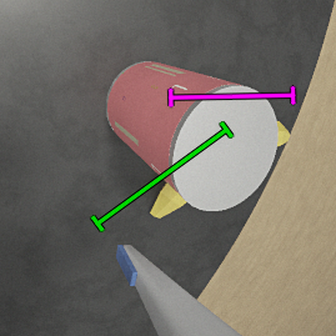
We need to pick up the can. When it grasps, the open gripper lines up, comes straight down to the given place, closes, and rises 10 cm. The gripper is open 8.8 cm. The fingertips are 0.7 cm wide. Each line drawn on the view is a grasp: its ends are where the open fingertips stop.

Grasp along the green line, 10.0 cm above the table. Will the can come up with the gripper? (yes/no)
no
